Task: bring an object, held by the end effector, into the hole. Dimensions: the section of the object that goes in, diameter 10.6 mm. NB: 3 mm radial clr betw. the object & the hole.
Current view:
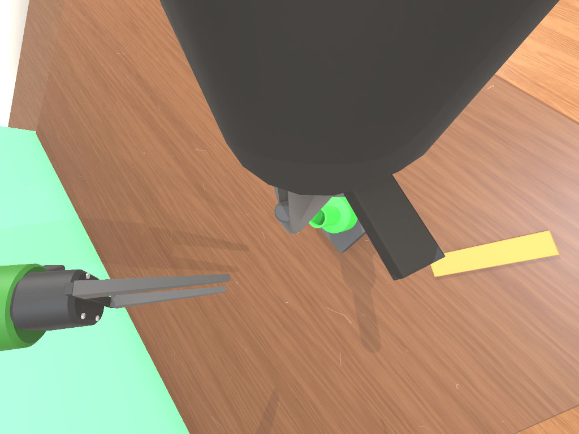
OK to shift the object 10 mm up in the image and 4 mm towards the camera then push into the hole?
No. Swing the object's tail end 13° down in the image and 28° away from the camera, pivoting on its tip. Then make that move, and guide it straight in.
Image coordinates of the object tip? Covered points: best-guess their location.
(297, 232)
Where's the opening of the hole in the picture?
(317, 217)
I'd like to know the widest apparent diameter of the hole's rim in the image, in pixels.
18 px
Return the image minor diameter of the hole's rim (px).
16 px
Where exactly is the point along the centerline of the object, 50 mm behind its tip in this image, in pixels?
(289, 218)
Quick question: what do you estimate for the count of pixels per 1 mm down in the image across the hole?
1.1
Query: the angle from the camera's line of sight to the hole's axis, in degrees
28°
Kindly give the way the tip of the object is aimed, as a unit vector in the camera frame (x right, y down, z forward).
[0.13, 0.24, 0.96]
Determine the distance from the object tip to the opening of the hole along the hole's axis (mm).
32 mm
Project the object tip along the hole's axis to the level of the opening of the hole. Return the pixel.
(315, 228)
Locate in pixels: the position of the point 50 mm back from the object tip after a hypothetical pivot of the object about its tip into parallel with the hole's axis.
(260, 239)
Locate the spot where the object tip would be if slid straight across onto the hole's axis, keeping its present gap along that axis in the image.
(299, 219)
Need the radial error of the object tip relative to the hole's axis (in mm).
11 mm
